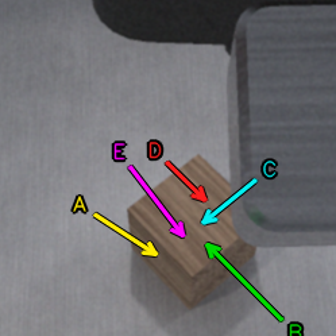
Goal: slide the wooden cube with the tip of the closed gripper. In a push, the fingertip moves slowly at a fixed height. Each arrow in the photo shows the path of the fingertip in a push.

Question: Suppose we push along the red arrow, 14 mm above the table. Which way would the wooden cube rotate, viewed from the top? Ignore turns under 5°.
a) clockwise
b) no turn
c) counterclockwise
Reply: a
